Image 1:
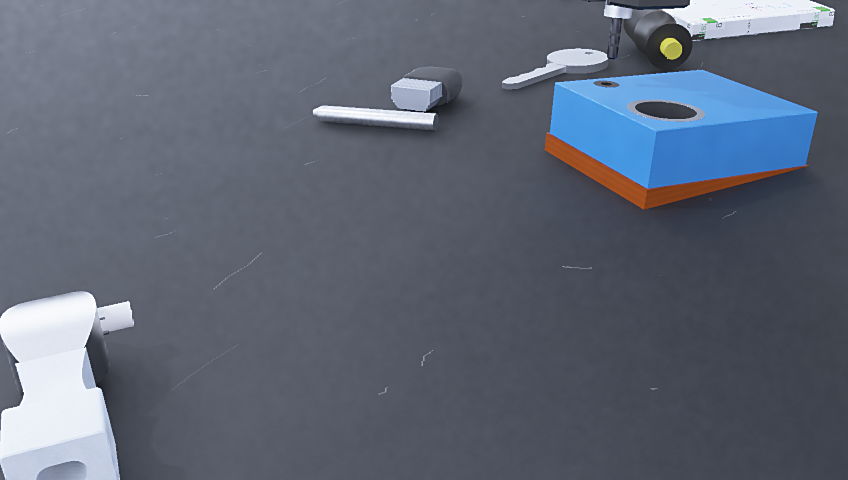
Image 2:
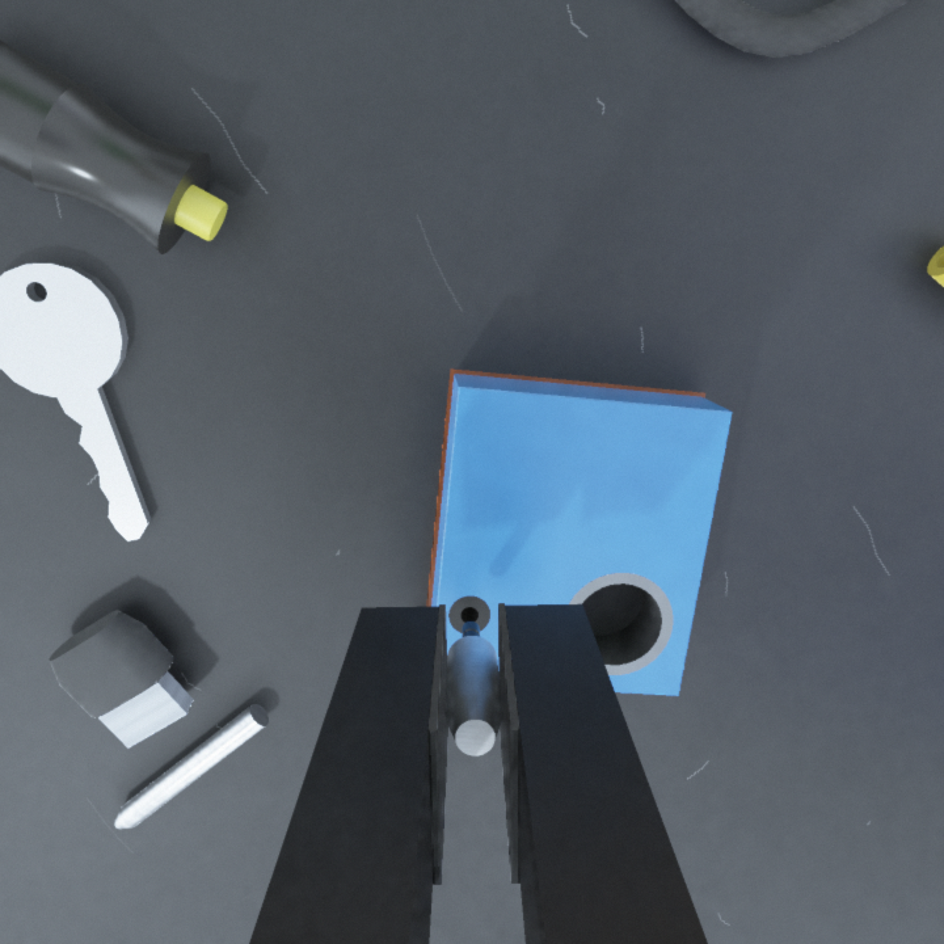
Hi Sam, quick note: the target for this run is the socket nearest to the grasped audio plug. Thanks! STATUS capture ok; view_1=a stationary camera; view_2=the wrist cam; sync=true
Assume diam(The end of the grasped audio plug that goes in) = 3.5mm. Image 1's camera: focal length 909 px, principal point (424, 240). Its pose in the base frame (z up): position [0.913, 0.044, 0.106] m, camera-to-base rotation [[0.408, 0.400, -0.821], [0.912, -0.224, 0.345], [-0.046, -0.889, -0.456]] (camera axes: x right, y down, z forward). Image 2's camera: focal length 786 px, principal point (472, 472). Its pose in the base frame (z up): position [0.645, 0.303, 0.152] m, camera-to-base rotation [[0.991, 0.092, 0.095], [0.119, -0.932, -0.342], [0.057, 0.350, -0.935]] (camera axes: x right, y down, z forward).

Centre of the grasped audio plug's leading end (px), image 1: (611, 58)
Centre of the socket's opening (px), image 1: (606, 84)
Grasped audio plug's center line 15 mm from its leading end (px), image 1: (618, 13)
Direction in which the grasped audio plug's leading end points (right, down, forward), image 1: [-0.07, 0.93, 0.35]
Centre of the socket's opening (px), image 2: (469, 615)
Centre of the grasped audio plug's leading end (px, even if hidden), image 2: (470, 628)
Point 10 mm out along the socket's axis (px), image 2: (472, 637)
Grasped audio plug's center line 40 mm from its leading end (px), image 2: (475, 735)
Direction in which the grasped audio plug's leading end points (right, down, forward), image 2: [-0.02, -0.20, 0.98]
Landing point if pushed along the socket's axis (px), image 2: (468, 609)
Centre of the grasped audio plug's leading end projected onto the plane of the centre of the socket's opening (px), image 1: (608, 83)
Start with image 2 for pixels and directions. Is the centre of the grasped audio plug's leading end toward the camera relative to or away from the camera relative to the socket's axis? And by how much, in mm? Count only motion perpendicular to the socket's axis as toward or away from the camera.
Toward, 1.3 mm
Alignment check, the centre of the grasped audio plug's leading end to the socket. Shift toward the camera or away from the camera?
Away
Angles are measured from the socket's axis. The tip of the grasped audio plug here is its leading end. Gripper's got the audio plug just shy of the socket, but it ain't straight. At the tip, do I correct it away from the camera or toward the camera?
Toward
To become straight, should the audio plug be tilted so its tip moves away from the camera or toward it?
It should be tilted so its tip moves toward the camera.
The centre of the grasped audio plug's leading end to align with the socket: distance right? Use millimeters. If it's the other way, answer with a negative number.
0.2
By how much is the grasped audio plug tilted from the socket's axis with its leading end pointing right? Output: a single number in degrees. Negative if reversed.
2
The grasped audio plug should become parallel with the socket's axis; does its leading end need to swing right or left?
Left
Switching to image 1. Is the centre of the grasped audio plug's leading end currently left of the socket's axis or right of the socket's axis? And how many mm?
Right, 0.7 mm
